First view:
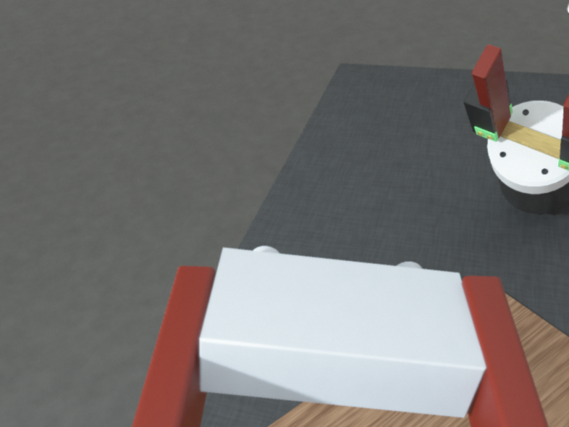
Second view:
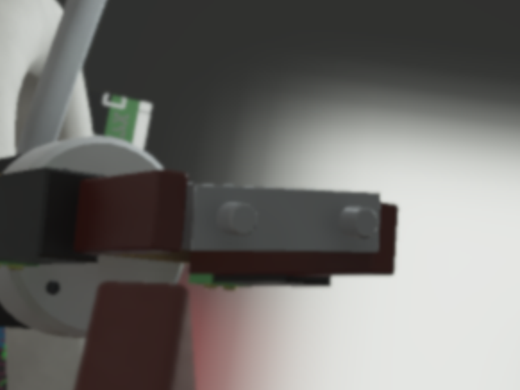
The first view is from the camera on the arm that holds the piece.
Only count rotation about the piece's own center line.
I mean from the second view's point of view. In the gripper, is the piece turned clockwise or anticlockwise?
Anticlockwise
